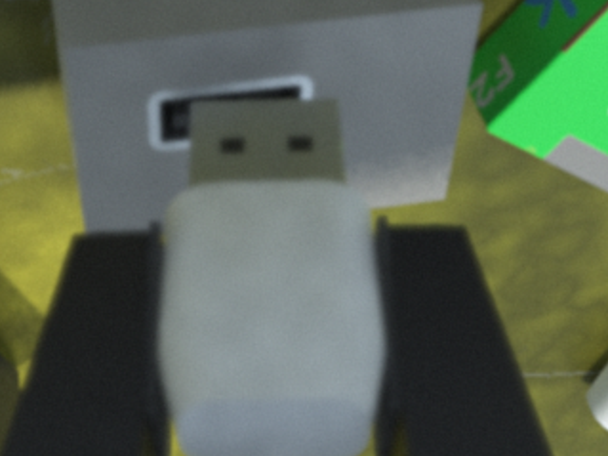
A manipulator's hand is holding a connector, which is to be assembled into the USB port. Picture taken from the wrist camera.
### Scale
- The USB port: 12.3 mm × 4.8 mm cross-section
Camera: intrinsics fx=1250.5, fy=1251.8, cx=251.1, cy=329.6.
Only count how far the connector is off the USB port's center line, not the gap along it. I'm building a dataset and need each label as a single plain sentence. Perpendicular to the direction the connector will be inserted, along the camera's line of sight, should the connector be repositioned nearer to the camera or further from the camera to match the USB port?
It should be repositioned further from the camera.
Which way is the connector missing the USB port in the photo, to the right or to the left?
It's missing it to the right.
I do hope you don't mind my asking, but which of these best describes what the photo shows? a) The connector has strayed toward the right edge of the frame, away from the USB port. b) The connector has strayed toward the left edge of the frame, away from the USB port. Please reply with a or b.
a
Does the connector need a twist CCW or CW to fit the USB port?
It needs a 2° twist CW.
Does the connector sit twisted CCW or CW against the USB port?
It sits twisted 2° CCW.
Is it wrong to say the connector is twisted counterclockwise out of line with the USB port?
No
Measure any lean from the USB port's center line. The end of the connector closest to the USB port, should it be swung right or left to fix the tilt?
It should be swung left.
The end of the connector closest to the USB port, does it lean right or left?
It leans right.
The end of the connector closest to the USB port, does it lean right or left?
It leans right.
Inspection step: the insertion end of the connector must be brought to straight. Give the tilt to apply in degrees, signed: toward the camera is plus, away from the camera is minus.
4°
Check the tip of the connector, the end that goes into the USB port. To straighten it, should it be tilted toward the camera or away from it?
Toward the camera
